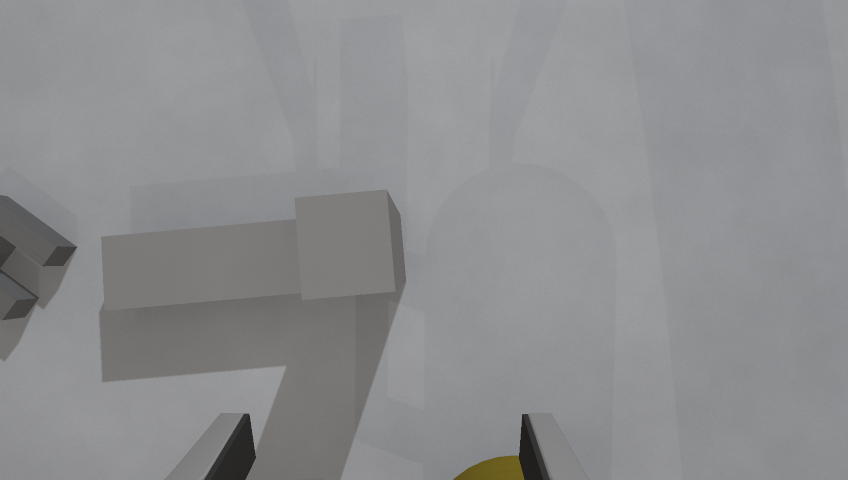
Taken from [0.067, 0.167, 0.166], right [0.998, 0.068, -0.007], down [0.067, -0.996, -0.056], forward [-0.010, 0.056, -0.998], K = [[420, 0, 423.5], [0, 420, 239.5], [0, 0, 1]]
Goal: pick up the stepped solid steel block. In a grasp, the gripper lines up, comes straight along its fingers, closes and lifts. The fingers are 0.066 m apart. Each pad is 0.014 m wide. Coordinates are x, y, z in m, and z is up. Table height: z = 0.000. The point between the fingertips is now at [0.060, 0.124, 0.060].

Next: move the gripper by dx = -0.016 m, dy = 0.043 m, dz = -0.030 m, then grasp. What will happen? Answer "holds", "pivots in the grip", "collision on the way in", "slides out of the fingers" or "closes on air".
holds
